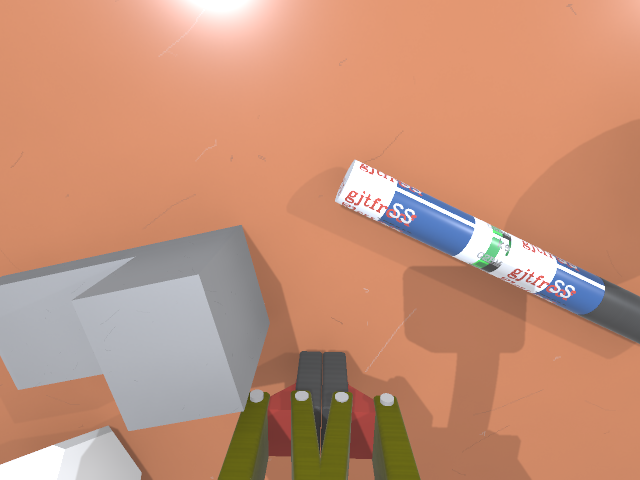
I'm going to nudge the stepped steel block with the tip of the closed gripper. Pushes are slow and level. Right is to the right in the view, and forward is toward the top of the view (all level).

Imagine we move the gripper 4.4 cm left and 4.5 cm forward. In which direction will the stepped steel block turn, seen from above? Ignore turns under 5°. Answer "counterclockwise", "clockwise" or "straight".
counterclockwise
